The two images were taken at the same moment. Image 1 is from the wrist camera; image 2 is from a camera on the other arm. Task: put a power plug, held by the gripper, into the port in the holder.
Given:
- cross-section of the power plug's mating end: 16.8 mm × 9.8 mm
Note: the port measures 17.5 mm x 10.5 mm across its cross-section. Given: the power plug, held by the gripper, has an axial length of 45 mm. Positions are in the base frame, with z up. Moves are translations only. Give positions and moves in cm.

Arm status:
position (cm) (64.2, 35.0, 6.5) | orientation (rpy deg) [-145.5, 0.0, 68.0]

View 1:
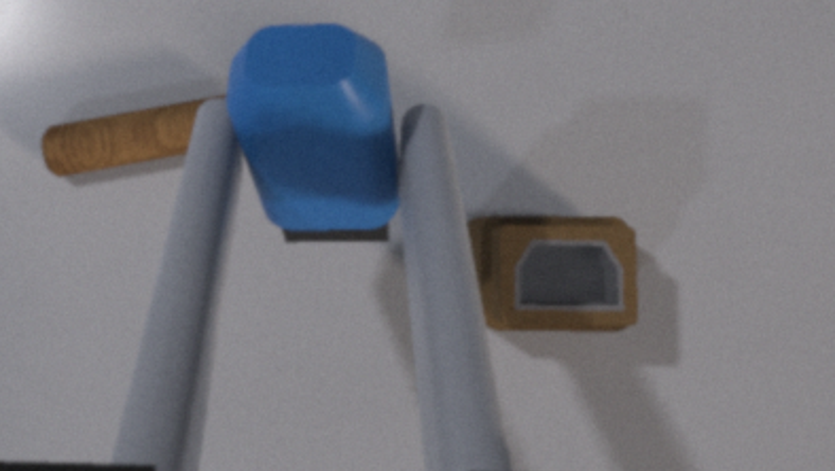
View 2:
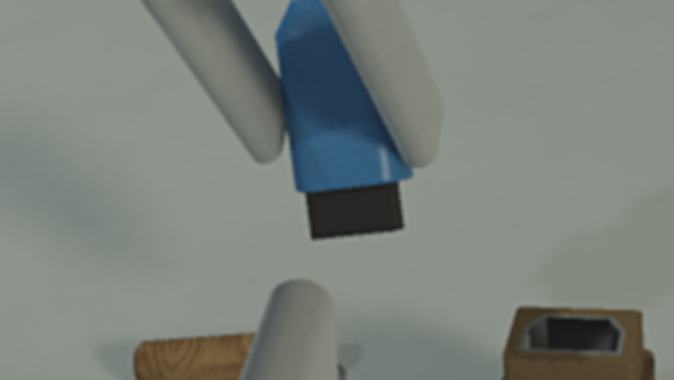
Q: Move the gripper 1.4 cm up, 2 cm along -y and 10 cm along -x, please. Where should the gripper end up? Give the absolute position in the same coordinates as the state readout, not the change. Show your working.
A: Now at (64.2, 35.0, 6.5)
Move by (-10.0, -2.0, 1.4)
x: 64.2 - 10.0 = 54.2
y: 35.0 - 2.0 = 33.0
z: 6.5 + 1.4 = 7.9
Answer: (54.2, 33.0, 7.9)

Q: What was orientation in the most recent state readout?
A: [-145.5, 0.0, 68.0]
